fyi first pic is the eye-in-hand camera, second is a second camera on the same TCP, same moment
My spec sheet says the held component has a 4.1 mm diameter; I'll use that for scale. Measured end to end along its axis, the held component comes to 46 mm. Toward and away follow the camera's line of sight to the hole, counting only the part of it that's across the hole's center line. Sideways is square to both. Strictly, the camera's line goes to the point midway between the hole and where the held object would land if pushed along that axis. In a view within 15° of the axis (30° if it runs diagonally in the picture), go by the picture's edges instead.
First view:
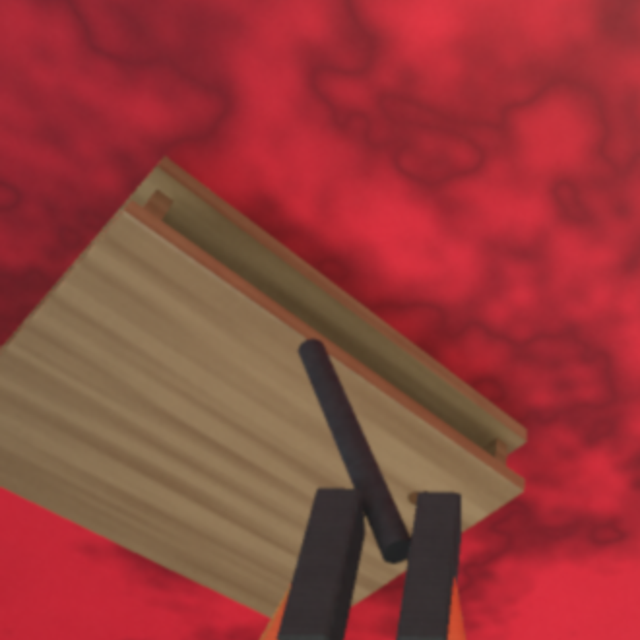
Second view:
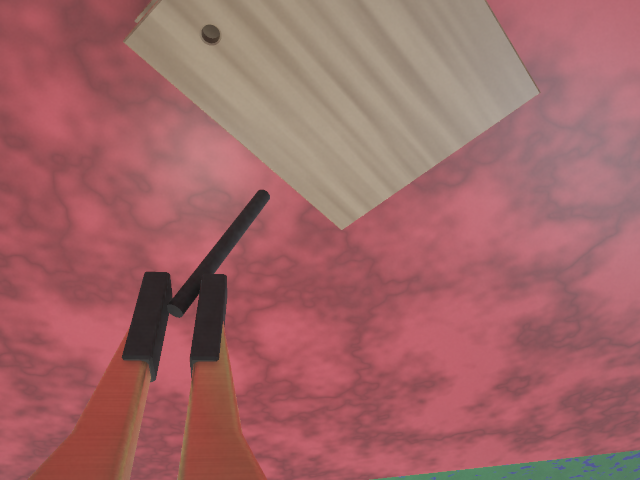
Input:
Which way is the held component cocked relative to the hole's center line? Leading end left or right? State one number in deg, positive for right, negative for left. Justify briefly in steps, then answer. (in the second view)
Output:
Leading end at (263, 195)
30 mm back along its center line: (210, 264)
If it were straight, that would be at (263, 270)
The difference has a component of 53.0 px left
At about 4.23 px/mm, that's 53.0 / 4.23 = 12.5 mm
Its tail end leans asin(12.5 / 30) = 25° that way, so its leading end points right
Answer: 25

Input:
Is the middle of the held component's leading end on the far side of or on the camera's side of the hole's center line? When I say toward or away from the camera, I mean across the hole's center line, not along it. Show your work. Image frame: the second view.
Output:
The second view: leading end at (263, 195), hole at (210, 34)
The first view: leading end at (311, 349), hole at (418, 500)
Let g be the gap along the axis, d the offset away from the second view's camera, and s the offset to the right in the second view
s ≈ 16.5 mm
In the second view it looks 36.6 mm out along the axis: 0.35 g + 0.92 d - 0.17 s = 36.6
In the first view it looks -20.9 mm out along the axis: 0.74 g - 0.67 d + 0.06 s = -20.9
Solving: g = 6.8 mm, d = 40.2 mm
Answer: Far side
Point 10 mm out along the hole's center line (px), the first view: (412, 539)
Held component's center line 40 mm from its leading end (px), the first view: (385, 521)
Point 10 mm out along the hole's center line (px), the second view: (206, 50)
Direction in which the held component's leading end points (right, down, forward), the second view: [0.35, -0.62, 0.71]
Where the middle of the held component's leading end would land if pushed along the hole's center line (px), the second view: (263, 181)
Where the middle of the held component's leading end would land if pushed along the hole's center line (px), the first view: (320, 324)

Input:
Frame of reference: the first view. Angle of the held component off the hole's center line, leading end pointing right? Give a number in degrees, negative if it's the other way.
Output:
-24

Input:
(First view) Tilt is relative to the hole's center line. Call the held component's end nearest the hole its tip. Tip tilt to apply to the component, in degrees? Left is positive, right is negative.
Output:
-24°
